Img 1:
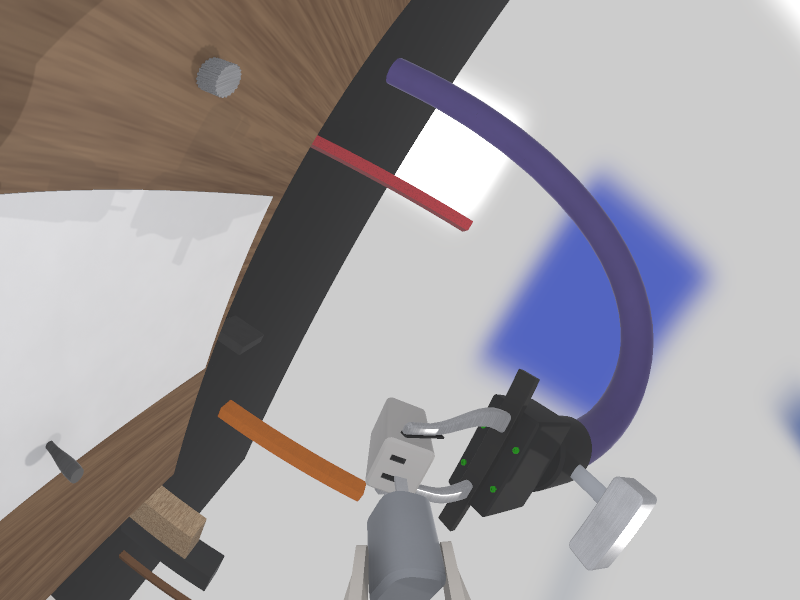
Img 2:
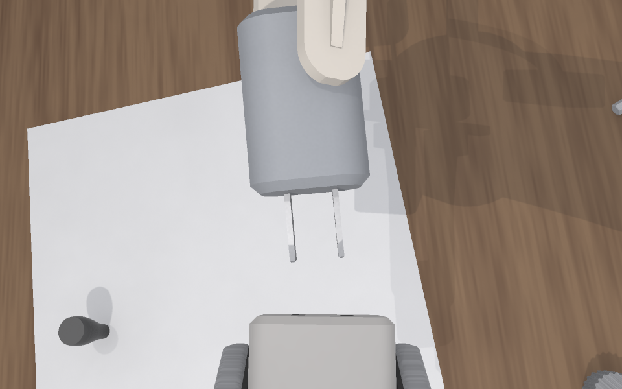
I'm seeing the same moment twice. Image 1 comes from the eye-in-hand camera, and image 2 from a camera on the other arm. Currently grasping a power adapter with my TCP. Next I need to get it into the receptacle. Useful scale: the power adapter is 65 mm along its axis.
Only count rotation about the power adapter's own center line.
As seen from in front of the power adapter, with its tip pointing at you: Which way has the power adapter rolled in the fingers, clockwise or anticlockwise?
Anticlockwise
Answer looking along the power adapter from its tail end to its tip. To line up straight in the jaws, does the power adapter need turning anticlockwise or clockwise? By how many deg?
Anticlockwise, 27 deg
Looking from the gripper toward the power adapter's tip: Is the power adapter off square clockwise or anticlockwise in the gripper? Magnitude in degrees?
Clockwise, 27 deg
